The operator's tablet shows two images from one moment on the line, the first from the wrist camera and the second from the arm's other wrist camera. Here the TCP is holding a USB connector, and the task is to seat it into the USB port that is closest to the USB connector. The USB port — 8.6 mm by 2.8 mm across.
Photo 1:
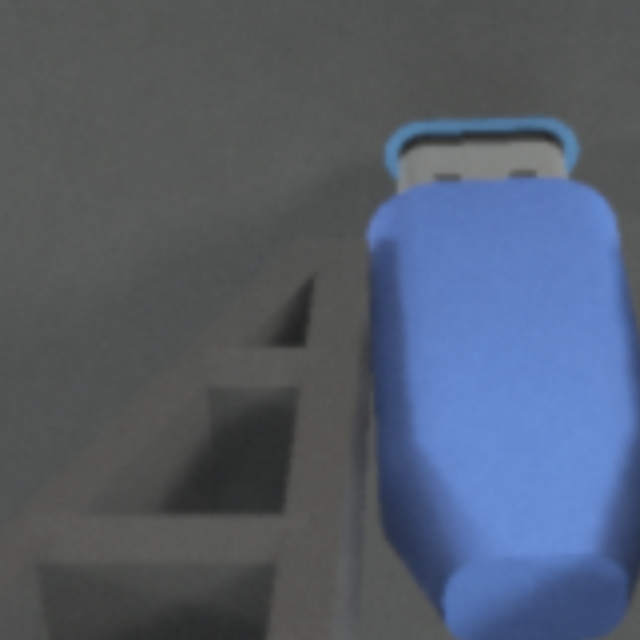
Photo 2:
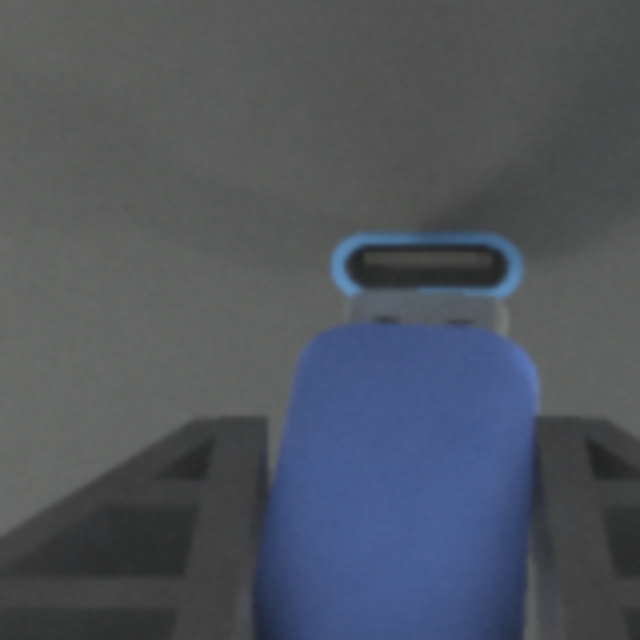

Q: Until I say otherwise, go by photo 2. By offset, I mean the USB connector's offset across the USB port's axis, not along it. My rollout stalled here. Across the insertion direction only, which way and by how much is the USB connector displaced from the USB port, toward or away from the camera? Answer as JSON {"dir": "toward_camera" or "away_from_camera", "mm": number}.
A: {"dir": "away_from_camera", "mm": 1.0}
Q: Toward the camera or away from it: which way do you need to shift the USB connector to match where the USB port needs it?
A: Toward
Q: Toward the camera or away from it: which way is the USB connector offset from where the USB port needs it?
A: Away
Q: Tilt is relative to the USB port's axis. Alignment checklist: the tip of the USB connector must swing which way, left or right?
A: left
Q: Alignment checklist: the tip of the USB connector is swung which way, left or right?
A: right
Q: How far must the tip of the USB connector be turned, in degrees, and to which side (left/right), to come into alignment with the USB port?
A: 2.3 degrees, left
